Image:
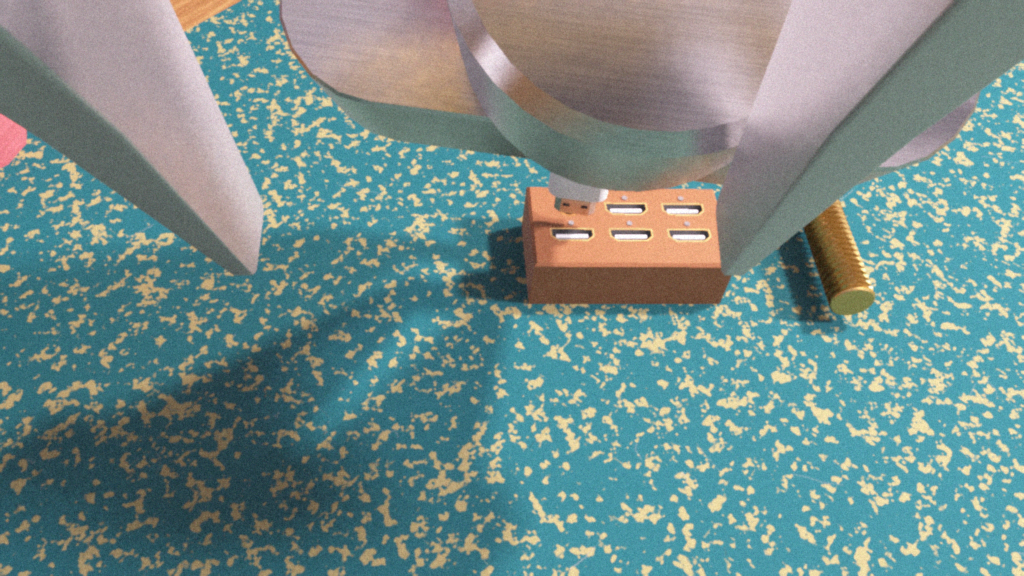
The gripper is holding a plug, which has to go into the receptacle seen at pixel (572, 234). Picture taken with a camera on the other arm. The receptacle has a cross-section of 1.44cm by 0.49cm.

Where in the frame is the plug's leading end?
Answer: [574, 209]

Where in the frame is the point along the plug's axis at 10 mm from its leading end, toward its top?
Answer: [577, 189]

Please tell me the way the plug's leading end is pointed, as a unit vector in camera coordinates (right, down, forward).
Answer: [-0.07, 0.61, 0.79]

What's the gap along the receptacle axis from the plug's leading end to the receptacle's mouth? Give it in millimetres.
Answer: 8 mm

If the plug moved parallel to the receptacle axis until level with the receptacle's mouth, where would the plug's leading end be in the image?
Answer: [571, 224]

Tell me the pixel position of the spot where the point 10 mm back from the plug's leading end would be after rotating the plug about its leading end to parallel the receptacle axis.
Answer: [577, 188]

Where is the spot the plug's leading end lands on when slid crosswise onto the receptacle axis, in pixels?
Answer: [575, 219]

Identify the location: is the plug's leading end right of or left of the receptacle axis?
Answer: Left

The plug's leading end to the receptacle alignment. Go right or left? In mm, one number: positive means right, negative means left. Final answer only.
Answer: 1

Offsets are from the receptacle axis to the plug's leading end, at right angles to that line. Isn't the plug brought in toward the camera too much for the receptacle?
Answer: No

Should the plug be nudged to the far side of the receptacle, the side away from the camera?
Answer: No

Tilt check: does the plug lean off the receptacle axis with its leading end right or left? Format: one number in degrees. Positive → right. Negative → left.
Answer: 0

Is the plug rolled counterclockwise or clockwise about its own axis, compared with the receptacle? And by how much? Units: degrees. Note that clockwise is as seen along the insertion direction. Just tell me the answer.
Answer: Clockwise, 10 degrees

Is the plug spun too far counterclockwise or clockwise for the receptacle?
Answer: Clockwise

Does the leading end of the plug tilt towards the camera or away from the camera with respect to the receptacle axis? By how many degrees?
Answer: Away, 1 degree
